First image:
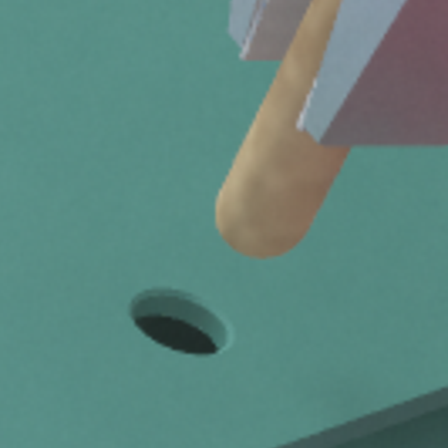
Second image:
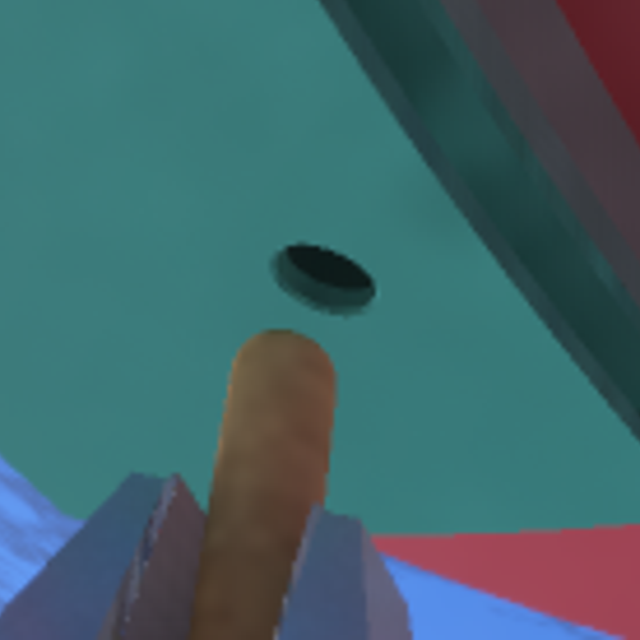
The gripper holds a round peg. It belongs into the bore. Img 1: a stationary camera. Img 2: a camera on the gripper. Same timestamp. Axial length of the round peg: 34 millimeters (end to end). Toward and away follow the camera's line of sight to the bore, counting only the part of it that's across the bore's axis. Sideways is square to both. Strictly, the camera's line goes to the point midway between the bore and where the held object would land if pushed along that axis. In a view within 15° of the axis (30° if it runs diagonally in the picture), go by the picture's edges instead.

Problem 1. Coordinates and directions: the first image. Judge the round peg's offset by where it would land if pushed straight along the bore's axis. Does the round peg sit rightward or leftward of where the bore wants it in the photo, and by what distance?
Rightward, 2.6 mm
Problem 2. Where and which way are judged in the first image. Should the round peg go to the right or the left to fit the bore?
It should go to the left.
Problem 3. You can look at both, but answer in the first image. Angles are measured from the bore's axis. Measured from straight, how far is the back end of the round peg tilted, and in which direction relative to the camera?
8°, toward the camera
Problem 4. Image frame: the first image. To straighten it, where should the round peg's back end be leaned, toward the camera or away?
It should be leaned away from the camera.
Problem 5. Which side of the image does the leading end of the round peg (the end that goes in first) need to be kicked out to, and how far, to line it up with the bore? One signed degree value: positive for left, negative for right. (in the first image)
-3°
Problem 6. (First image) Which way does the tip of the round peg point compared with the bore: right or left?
Left
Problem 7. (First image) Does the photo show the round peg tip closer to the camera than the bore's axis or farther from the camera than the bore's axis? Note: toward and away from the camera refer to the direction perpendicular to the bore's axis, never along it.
Farther
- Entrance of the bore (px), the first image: (182, 321)
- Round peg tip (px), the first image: (247, 244)
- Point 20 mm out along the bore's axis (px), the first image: (261, 126)
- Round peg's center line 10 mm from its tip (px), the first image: (291, 156)
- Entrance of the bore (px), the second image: (323, 281)
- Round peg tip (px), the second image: (290, 338)
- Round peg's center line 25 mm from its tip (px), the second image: (251, 632)
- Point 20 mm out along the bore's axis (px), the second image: (254, 479)
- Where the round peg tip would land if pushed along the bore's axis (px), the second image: (319, 259)
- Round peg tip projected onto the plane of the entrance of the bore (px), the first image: (214, 323)
